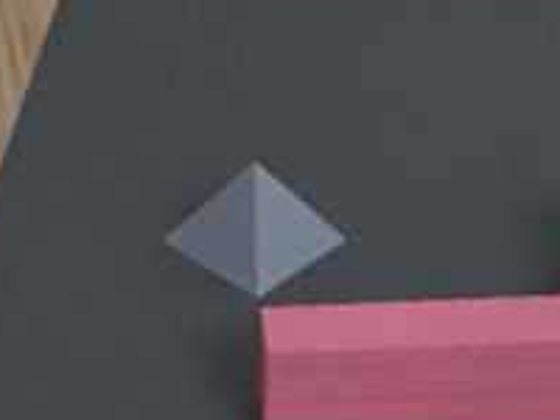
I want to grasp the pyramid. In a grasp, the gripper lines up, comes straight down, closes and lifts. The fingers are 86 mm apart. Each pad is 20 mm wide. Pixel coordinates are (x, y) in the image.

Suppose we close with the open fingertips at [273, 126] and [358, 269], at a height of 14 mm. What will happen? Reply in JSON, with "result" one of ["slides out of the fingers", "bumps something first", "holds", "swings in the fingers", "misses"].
{"result": "slides out of the fingers"}
